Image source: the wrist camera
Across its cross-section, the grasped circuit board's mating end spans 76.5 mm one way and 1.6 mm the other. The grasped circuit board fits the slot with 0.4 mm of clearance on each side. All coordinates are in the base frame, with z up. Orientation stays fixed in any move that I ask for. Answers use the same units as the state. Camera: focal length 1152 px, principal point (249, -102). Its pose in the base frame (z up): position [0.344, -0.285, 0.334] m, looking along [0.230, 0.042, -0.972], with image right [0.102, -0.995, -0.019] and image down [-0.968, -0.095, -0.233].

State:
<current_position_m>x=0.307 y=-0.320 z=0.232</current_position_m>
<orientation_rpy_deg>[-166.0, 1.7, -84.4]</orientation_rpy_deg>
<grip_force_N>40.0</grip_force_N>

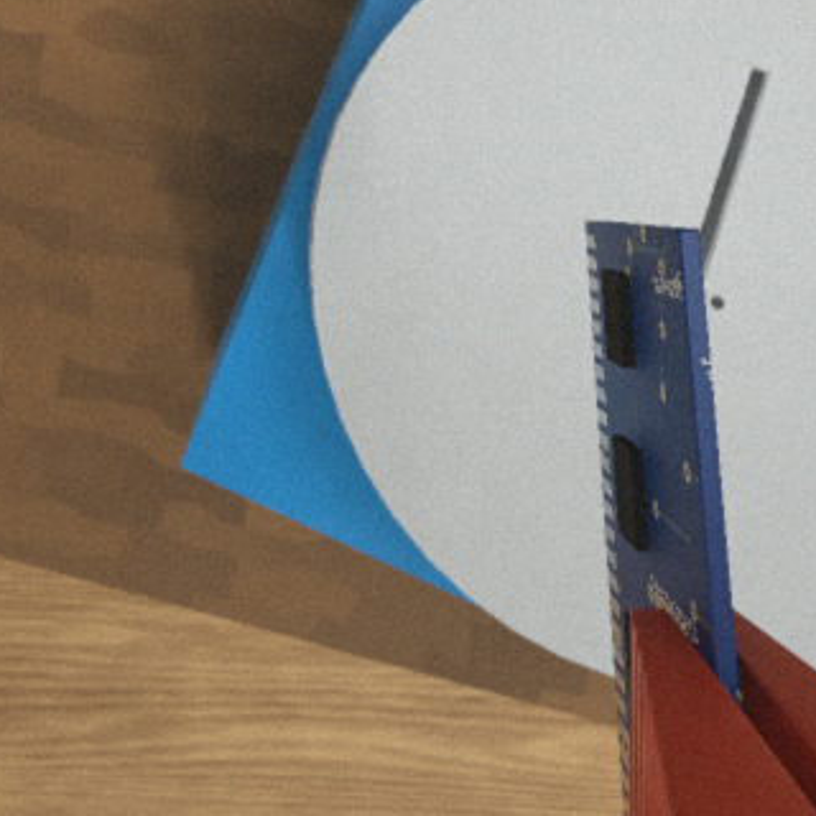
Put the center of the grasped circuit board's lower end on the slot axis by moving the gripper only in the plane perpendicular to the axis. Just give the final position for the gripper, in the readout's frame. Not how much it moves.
x=0.335 y=-0.353 z=0.232

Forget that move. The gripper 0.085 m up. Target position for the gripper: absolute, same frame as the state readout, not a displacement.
x=0.307 y=-0.320 z=0.317
